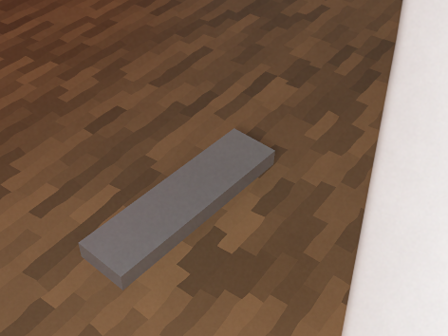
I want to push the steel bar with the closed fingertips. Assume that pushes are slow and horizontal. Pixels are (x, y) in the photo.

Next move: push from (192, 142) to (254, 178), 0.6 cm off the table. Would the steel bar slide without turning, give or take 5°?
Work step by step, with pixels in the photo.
In the photo, it goes mostly right.
The center of mass is at (185, 199).
The push's line passes above the center of mass.
Pushing right, above the center of mass, turns it clockwise.
Answer: No
